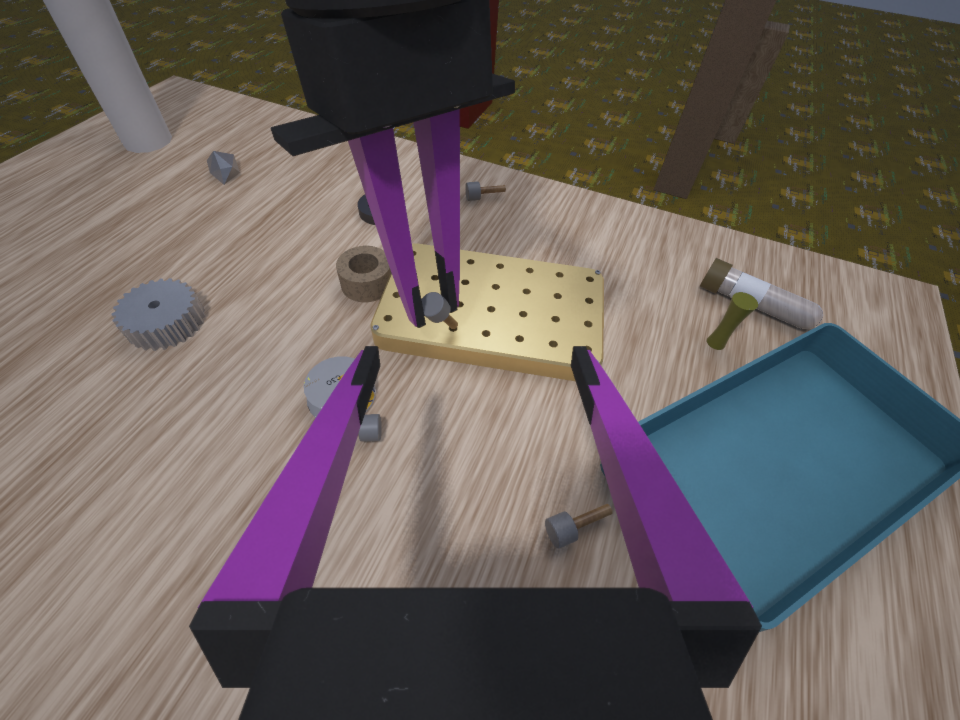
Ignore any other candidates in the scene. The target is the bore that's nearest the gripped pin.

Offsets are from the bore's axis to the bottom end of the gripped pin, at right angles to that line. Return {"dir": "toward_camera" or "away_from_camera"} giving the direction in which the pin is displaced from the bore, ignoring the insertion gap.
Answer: {"dir": "toward_camera"}
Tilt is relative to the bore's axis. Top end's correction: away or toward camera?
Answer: away
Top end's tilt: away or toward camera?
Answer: toward
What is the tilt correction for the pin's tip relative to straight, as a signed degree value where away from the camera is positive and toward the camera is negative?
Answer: -19°
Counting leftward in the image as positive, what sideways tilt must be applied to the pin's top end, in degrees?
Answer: -23°
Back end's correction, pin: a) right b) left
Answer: a
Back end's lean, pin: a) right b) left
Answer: b
